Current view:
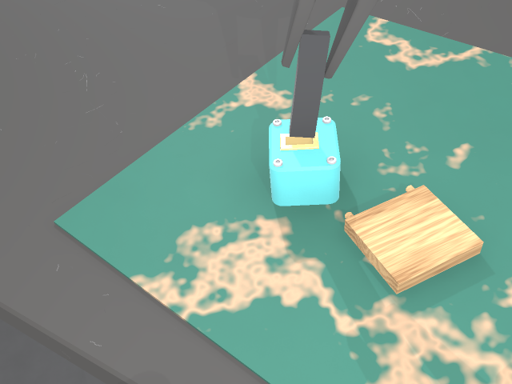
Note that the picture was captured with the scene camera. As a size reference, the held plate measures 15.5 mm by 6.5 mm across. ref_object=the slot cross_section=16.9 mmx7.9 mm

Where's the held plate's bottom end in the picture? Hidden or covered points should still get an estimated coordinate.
(301, 134)
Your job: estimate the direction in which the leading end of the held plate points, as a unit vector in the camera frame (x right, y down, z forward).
[-0.06, 0.77, 0.64]
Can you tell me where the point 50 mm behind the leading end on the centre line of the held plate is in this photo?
(311, 60)
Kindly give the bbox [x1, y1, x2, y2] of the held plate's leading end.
[289, 131, 314, 138]
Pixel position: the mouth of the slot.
(299, 140)
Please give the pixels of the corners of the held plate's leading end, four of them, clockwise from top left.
(289, 131), (313, 132), (314, 138), (289, 136)
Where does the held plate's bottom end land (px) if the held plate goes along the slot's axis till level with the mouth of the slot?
(301, 138)
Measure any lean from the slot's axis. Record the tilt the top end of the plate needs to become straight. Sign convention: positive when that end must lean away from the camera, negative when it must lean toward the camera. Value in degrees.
-6°
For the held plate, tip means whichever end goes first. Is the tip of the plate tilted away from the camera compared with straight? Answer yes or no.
no
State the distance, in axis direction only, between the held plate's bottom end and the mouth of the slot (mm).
3 mm
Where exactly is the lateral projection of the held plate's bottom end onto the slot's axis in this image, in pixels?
(299, 136)
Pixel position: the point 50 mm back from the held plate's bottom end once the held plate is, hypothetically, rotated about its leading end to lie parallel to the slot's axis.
(300, 64)
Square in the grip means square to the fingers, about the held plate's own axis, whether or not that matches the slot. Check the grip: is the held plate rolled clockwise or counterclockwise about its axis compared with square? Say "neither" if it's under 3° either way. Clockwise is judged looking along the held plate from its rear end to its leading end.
neither
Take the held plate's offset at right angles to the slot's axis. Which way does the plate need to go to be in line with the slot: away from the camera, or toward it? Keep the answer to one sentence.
It needs to go toward the camera.
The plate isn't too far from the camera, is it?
Yes, it is.
